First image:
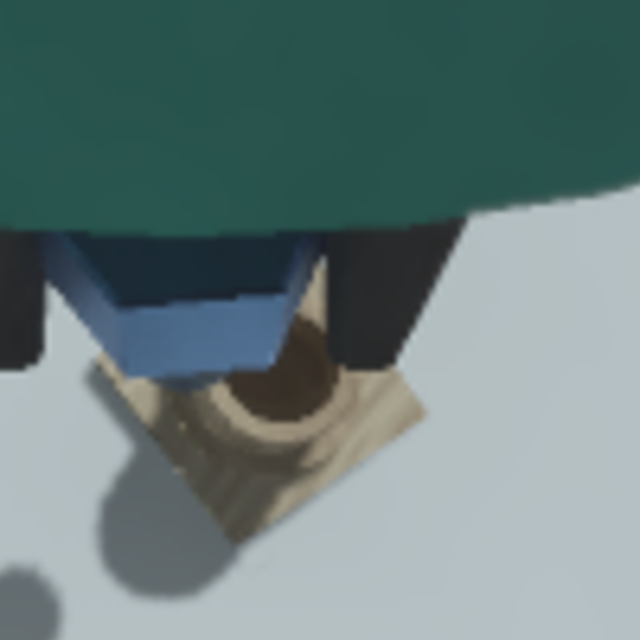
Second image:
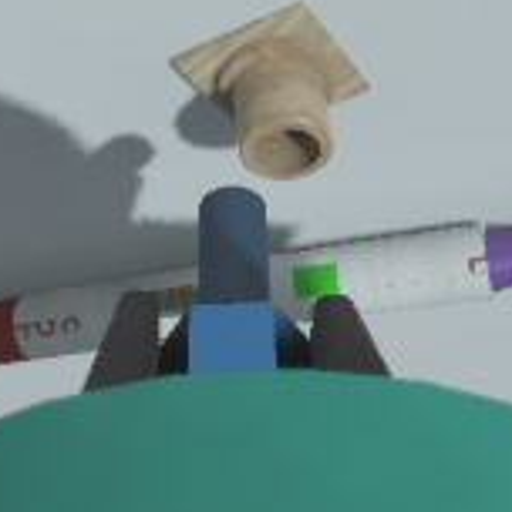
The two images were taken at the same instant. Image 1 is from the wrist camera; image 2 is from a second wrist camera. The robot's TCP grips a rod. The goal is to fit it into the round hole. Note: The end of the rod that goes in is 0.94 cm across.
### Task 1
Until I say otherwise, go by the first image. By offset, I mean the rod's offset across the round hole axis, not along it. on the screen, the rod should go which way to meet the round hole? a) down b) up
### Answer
a

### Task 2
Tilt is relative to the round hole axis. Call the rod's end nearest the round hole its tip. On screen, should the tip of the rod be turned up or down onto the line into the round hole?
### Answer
up

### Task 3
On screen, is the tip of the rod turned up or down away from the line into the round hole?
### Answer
down

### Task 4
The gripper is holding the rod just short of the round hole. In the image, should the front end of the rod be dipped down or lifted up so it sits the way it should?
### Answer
up

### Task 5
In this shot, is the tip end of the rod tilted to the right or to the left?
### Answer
It's tilted to the right.

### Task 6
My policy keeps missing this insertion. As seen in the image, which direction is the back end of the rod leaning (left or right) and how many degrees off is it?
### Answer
Left, 3 degrees

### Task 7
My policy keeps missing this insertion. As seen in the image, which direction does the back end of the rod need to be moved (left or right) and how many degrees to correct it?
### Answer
Right, 3 degrees

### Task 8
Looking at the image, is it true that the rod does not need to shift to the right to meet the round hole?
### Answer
No
